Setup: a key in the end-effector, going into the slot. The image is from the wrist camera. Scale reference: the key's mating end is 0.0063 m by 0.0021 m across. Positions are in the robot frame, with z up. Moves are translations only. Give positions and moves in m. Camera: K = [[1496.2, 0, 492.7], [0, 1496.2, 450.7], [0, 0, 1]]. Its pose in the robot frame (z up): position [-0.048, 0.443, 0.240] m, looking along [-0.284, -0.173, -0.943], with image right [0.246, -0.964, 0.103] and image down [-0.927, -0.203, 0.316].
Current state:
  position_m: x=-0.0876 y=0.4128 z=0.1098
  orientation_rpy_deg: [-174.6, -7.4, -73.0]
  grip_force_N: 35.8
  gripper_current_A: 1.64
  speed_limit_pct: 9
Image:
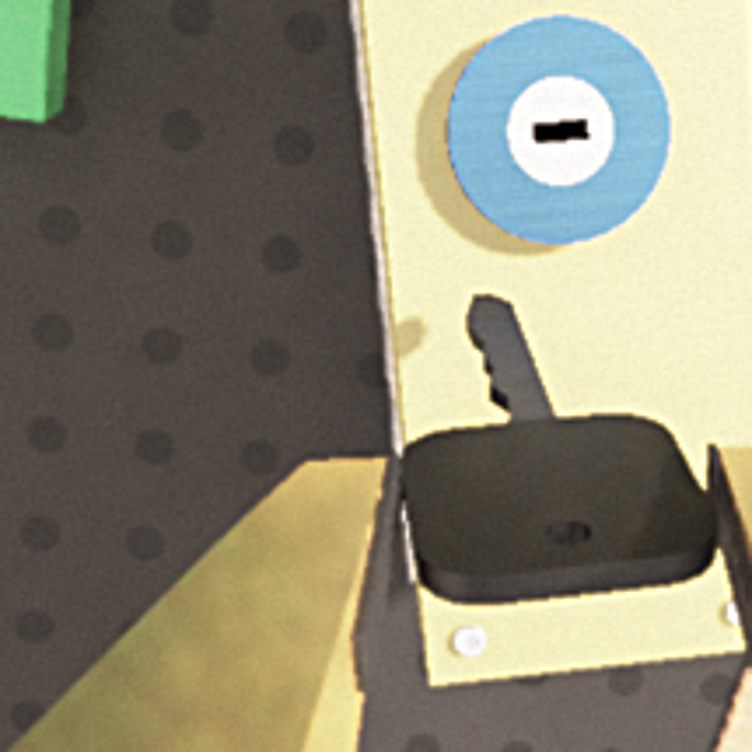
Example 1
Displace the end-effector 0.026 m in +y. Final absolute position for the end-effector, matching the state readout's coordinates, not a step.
x=-0.0876 y=0.4388 z=0.1098

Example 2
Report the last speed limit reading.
9%
